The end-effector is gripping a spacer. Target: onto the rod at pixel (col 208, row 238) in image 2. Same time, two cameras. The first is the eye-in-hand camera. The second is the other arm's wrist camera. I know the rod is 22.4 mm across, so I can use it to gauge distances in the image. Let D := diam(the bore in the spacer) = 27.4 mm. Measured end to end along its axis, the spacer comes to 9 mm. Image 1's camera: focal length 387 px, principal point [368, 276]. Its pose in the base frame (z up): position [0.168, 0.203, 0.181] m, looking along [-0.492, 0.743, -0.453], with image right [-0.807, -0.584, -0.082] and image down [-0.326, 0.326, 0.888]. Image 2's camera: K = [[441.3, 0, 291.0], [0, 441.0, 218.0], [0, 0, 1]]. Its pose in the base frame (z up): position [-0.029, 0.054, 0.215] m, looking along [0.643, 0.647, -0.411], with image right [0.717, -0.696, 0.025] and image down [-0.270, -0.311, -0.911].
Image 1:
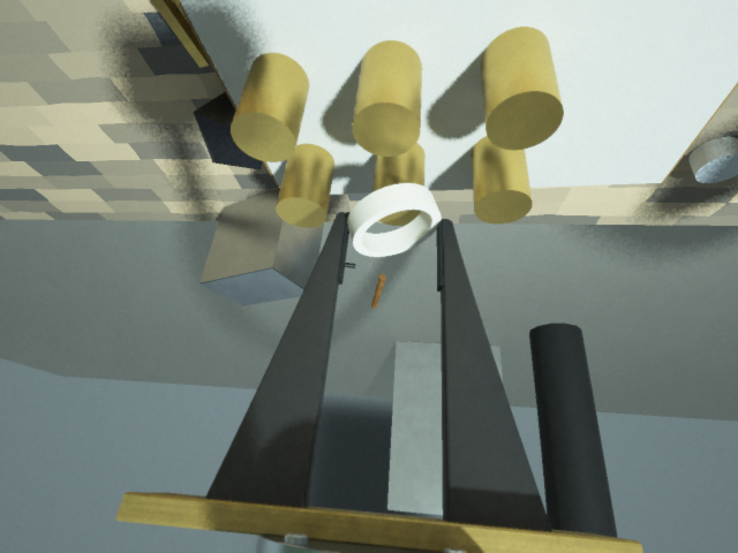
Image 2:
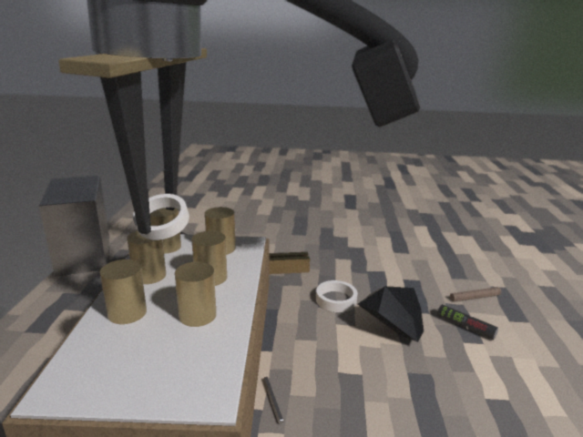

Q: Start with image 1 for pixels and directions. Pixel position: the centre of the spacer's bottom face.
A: [390, 213]
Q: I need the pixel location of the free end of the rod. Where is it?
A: [386, 131]
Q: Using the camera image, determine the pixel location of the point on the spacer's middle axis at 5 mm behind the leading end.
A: [394, 223]
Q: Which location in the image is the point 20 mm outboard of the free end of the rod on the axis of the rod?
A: [382, 178]
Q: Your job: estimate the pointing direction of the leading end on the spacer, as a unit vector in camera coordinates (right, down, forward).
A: [-0.27, -0.87, 0.41]
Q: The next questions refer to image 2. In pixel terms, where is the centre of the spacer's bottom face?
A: [163, 221]
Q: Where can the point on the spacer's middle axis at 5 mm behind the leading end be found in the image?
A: [161, 215]
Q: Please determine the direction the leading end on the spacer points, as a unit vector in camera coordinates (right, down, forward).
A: [0.06, 0.72, 0.69]
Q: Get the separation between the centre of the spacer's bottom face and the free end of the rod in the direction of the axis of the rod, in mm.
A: 11 mm
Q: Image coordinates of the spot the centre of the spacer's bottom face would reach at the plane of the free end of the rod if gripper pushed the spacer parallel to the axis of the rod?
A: [164, 236]
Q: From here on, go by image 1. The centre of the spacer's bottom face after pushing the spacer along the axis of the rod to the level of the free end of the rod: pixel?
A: [391, 190]
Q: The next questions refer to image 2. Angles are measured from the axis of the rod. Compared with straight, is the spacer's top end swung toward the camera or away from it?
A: The top end is swung toward the camera.
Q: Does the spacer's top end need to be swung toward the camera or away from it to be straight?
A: The top end needs to be swung away from the camera.
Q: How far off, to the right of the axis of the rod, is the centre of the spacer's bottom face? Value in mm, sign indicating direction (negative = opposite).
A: -28
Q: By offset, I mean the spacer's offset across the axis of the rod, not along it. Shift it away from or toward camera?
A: Toward
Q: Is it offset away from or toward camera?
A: Away
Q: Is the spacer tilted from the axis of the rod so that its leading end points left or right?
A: Right
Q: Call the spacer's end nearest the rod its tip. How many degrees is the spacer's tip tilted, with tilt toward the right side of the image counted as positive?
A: 10°
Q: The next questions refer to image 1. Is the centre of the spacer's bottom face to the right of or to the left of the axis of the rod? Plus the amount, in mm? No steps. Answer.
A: Right, 4 mm
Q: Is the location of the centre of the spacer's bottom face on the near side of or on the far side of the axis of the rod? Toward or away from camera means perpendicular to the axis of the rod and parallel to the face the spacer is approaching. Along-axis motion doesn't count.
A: Far side
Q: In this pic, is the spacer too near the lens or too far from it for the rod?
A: Too far
